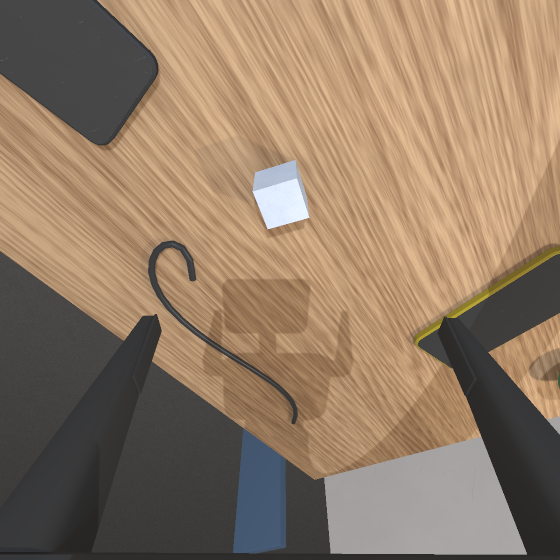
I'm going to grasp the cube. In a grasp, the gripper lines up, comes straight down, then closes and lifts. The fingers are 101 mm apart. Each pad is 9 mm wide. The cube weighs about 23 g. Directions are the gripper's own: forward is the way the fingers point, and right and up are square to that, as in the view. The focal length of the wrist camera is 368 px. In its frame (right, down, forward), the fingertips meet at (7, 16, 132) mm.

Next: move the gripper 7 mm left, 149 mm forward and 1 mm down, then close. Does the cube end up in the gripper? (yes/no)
no

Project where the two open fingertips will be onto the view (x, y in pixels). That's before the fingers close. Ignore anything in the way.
(206, 161) and (356, 162)

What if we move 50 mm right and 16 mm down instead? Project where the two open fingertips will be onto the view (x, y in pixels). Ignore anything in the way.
(297, 352) and (557, 354)

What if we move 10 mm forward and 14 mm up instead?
(159, 275) and (441, 277)
